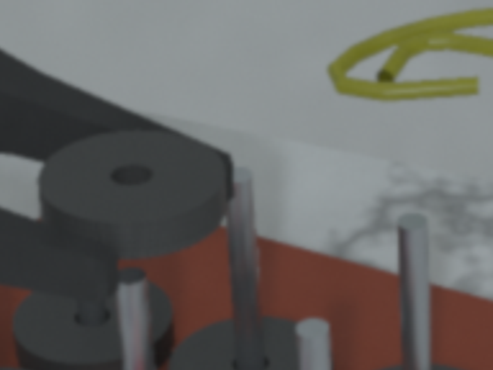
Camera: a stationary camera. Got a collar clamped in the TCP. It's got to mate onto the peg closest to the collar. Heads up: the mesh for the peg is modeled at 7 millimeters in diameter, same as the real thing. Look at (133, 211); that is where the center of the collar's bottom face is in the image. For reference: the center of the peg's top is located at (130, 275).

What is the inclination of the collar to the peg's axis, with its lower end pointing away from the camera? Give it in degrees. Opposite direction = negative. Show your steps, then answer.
Lower end at (133, 211)
10 mm back along its center line: (131, 171)
If it were straight, that would be at (130, 172)
The difference has a component of 1.0 px farther from the camera
At about 2.45 px/mm, that's 1.0 / 2.45 = 0.4 mm
Its rear end leans asin(0.4 / 10) = 2° that way, so its lower end points closer to the camera
=> -2
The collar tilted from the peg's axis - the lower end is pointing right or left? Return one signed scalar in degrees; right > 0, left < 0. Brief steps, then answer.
Lower end at (133, 211)
10 mm back along its center line: (131, 171)
If it were straight, that would be at (130, 172)
The difference has a component of 1.5 px right
At about 4.68 px/mm, that's 1.5 / 4.68 = 0.3 mm
Its rear end leans asin(0.3 / 10) = 2° that way, so its lower end points left
=> -2
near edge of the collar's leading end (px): (138, 259)
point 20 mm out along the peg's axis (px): (122, 199)
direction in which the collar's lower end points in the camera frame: [0.00, 0.88, 0.48]
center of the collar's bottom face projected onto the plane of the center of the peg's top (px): (139, 274)
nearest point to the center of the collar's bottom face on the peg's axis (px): (124, 213)
